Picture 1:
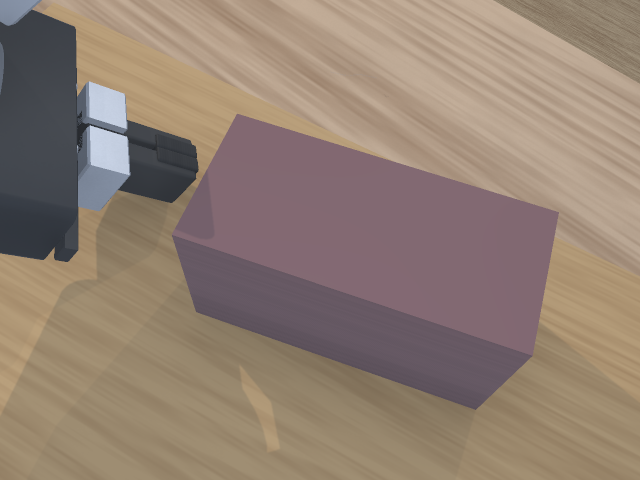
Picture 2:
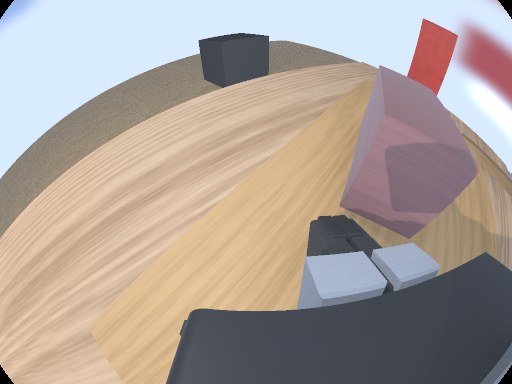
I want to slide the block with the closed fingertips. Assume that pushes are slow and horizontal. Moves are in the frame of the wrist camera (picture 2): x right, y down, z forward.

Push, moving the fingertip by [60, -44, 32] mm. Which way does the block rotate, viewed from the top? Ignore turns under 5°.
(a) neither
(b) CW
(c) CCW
a

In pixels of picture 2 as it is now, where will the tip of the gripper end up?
[381, 168]

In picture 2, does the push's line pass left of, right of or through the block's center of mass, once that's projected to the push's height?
Through it

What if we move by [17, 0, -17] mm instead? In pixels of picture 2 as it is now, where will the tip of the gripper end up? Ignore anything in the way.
[371, 243]

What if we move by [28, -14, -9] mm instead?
[380, 212]
